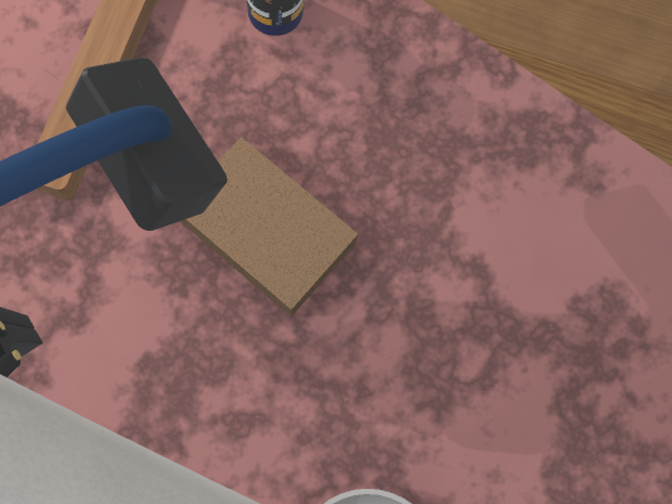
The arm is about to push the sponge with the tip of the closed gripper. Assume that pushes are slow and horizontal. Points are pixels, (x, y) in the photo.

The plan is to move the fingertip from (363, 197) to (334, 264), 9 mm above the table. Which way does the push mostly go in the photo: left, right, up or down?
down

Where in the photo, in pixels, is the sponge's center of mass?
(266, 226)

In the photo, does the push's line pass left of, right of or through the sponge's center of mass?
Right of it

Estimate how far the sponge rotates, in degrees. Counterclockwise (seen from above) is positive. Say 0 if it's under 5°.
-27
